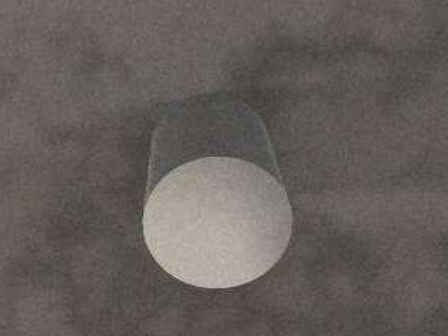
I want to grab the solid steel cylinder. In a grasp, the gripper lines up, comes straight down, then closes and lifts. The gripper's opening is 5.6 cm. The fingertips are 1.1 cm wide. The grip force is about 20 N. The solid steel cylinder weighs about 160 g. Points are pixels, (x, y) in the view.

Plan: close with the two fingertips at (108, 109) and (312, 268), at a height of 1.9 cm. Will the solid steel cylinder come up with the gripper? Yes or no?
Yes
